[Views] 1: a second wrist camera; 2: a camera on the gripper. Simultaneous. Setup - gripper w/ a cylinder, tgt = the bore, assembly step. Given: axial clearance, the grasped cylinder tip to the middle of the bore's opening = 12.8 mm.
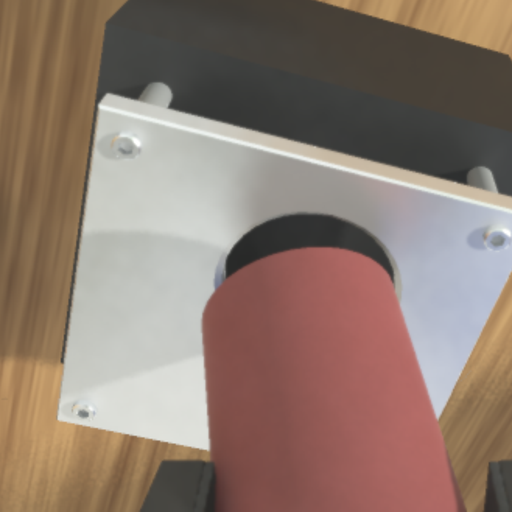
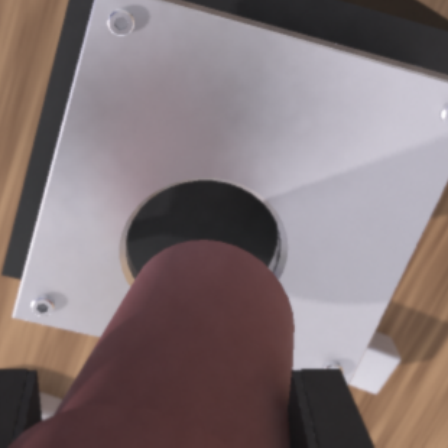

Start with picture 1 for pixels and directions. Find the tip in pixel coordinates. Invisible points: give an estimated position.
(300, 313)
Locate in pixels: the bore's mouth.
(308, 290)
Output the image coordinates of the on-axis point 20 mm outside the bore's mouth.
(299, 374)
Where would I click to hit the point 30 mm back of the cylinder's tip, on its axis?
(337, 504)
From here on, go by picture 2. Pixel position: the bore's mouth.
(203, 252)
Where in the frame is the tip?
(208, 321)
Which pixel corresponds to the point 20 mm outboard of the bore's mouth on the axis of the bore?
(211, 322)
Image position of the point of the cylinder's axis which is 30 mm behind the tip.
(177, 425)
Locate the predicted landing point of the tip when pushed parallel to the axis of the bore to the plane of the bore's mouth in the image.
(204, 277)
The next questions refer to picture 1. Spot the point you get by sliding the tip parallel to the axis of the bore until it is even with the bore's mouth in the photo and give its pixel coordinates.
(305, 263)
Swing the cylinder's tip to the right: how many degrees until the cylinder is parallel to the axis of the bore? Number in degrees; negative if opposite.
14
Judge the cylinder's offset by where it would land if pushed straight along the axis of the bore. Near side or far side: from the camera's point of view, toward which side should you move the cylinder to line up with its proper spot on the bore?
Far side
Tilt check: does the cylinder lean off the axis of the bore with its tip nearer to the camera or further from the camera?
nearer
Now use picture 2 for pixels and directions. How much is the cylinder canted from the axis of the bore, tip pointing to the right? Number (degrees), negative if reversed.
11
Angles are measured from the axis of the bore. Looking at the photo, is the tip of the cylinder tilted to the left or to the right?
To the right.
